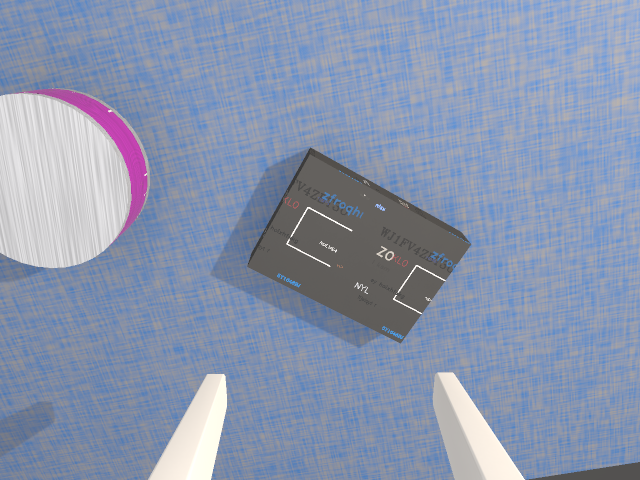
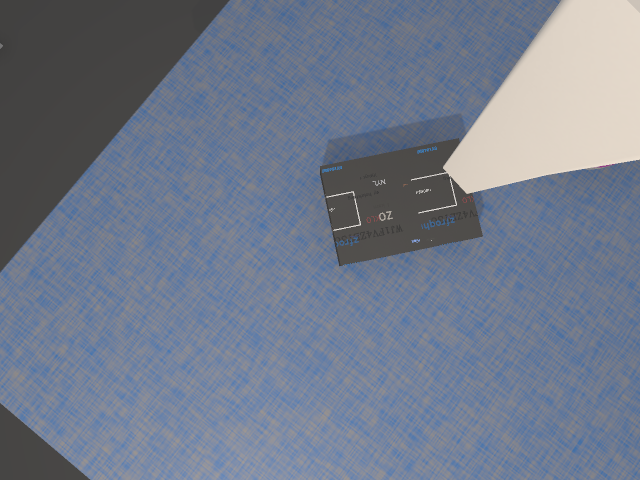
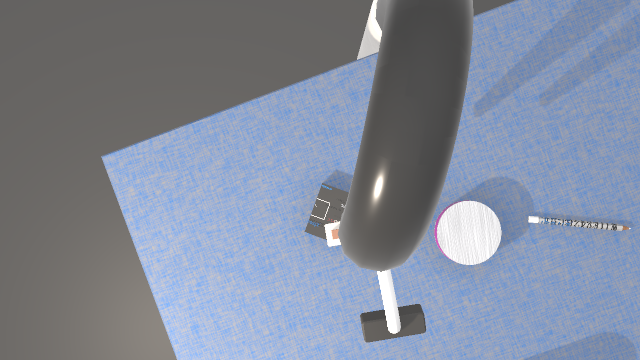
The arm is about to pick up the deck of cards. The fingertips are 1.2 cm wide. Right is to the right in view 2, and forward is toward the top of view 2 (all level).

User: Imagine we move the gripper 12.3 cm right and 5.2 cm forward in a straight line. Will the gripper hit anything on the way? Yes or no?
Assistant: No
